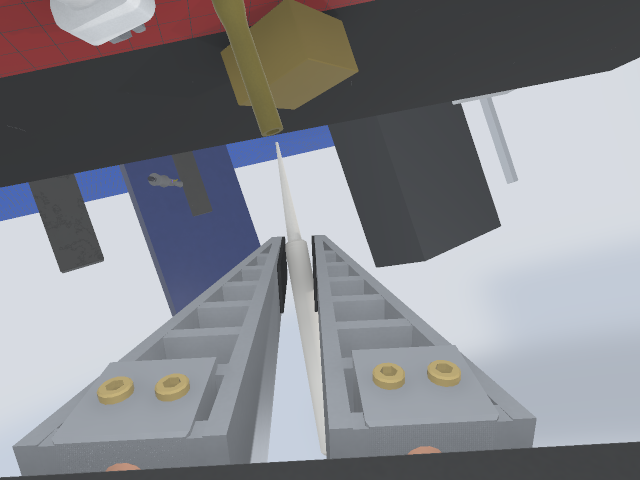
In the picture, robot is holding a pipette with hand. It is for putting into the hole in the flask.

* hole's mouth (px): [272, 131]
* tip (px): [276, 142]
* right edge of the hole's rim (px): [279, 129]
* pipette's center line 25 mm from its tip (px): [286, 195]
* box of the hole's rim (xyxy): [265, 129, 279, 134]
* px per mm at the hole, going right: 2.3
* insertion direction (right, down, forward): [-0.32, -0.95, -0.03]
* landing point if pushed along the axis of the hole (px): [272, 130]
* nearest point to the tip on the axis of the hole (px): [276, 143]
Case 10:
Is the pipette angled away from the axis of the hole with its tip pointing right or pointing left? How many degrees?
8° right
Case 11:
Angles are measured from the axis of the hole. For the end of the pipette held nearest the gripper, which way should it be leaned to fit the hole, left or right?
right
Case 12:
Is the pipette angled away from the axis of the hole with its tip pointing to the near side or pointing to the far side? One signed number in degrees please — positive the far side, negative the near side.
17
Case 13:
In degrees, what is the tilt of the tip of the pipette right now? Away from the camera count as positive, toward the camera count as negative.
+17°
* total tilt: 18°
